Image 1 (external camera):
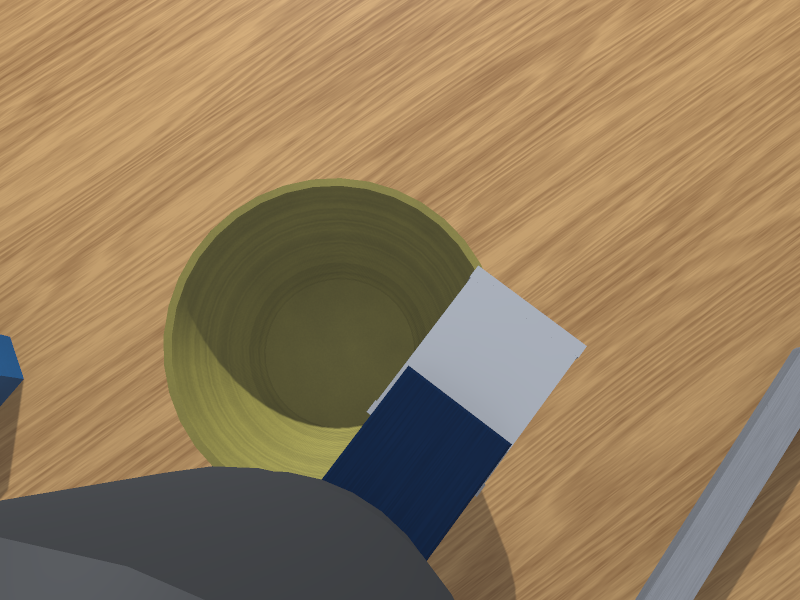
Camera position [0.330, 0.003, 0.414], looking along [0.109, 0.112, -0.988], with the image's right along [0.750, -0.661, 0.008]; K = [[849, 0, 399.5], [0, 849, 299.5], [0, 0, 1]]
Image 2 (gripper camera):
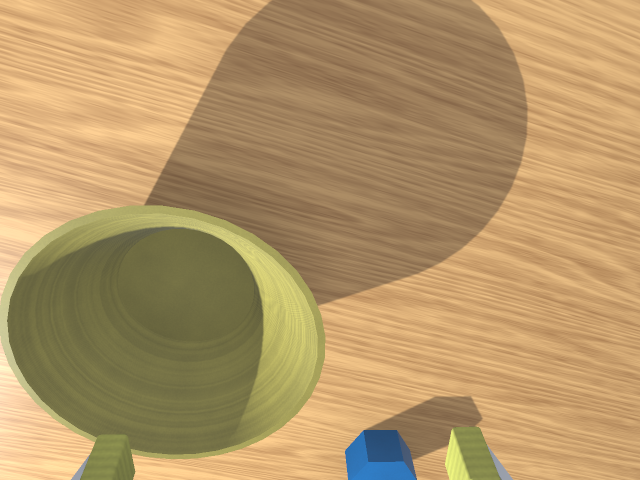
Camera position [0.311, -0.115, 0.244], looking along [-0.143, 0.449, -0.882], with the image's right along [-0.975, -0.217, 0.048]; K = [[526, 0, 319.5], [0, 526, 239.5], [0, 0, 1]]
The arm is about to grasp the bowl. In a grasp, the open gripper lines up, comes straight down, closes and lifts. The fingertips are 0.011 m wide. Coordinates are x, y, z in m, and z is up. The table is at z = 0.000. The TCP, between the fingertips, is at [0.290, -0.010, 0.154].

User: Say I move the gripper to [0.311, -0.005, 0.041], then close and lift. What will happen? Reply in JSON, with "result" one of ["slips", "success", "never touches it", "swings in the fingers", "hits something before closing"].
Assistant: {"result": "swings in the fingers"}
